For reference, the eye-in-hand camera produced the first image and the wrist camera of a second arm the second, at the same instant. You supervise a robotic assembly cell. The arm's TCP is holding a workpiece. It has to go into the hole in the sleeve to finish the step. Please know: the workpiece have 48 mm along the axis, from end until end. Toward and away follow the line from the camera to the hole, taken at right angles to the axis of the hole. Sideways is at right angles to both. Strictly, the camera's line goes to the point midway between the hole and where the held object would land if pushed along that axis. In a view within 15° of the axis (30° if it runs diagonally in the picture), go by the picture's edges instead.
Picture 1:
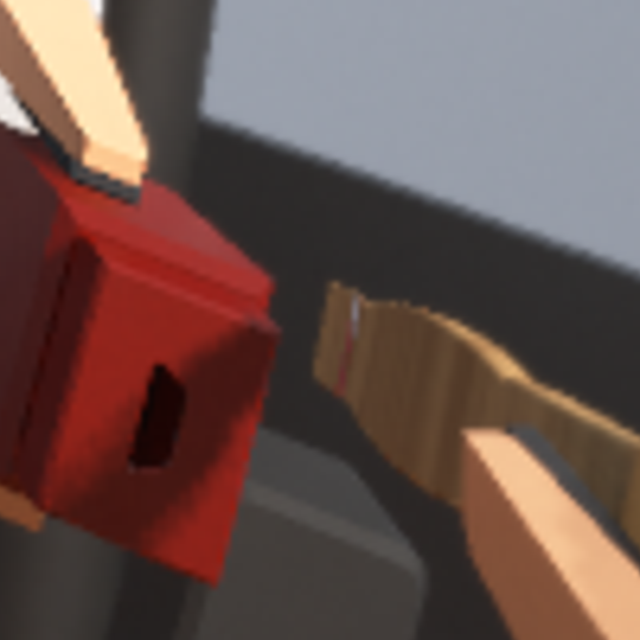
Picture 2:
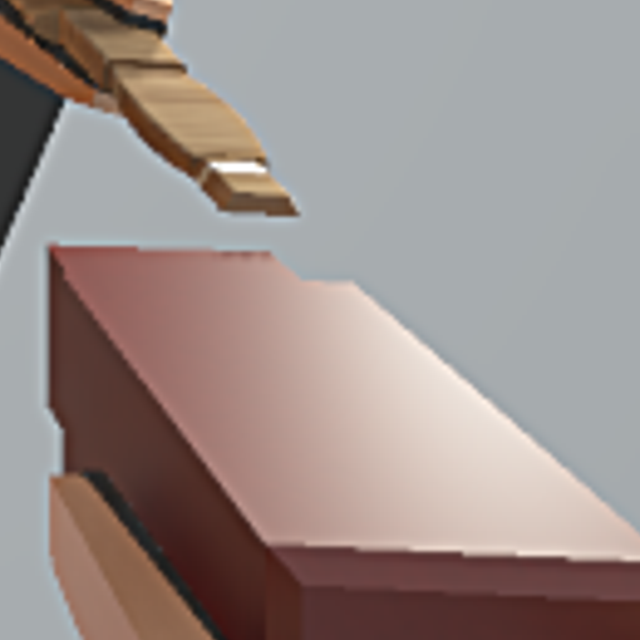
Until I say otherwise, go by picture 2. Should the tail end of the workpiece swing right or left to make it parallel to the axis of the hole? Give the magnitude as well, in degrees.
4° left
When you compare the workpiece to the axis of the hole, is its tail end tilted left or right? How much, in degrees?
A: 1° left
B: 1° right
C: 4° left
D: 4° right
D
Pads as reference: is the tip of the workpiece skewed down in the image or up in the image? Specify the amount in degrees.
0°
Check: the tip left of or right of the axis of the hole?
Right
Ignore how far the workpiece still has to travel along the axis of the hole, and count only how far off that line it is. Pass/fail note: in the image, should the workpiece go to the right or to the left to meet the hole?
To the left
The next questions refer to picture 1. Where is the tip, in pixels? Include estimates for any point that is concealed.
(334, 332)
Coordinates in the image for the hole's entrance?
(159, 421)
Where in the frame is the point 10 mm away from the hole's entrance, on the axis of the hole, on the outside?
(207, 485)
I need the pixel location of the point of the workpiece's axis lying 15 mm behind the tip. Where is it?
(454, 413)
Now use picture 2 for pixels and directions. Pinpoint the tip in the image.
(261, 204)
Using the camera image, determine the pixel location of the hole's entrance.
(154, 325)
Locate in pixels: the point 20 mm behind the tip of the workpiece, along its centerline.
(154, 88)
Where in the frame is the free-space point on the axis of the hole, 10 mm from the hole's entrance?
(97, 255)
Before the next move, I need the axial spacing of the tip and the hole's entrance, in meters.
0.004
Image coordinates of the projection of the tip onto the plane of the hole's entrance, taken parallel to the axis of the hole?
(293, 232)
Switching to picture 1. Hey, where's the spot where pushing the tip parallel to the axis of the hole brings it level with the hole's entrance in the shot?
(309, 310)
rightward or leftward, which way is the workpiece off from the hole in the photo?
rightward
